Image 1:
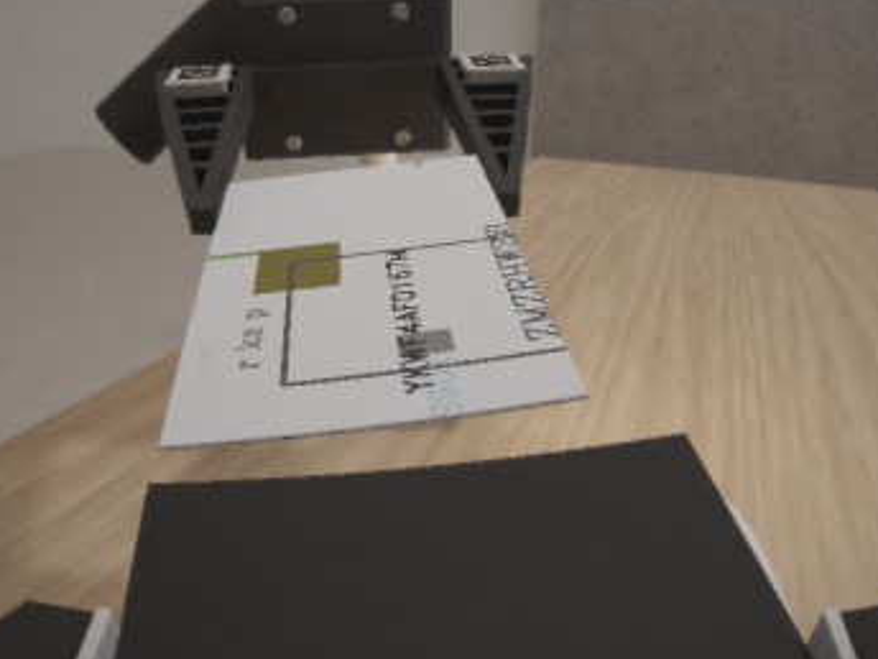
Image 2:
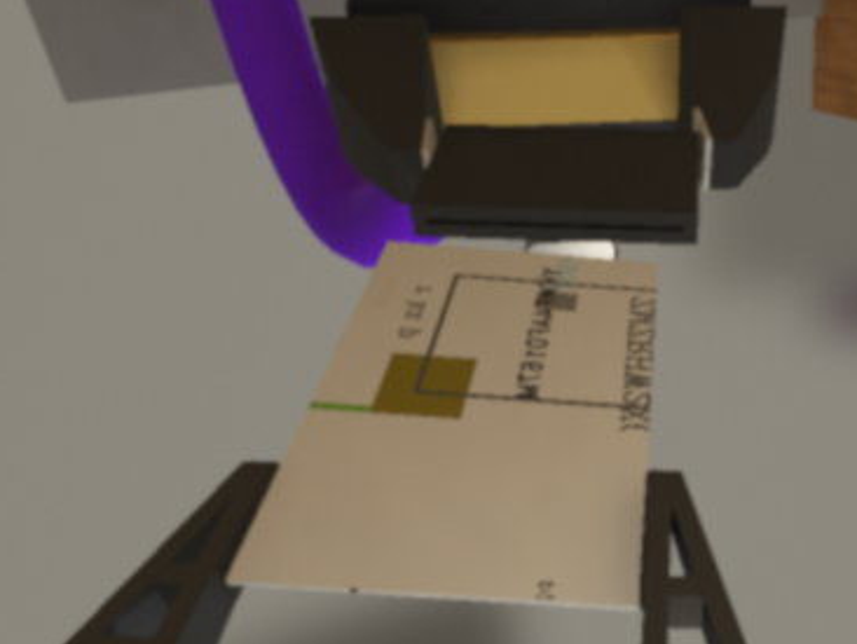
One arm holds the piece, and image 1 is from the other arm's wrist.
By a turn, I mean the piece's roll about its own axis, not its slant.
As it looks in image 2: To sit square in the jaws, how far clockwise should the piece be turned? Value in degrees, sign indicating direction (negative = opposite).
-4
